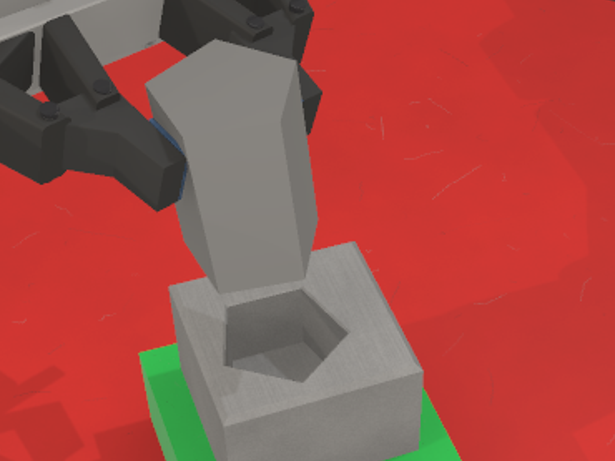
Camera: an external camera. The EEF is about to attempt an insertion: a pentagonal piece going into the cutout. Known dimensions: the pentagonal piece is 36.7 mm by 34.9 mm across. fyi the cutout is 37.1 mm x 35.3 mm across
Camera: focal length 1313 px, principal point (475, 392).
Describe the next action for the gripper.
Tilt the pentagonal piece's rear end 5 degrees right, pivoting on its bottom. Turn it 26 degrees clockwise, as seen from its rear end. Shift the pentagonal piece 5.6 mm right. Then slide it straight in.

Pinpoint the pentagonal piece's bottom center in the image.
(254, 245)

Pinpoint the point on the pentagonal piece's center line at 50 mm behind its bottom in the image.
(226, 98)

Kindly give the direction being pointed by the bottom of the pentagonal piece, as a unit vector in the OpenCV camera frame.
[0.01, 0.62, 0.78]

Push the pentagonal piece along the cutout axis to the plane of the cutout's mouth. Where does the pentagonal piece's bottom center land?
(261, 334)

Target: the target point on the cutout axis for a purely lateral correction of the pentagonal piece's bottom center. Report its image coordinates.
(275, 244)
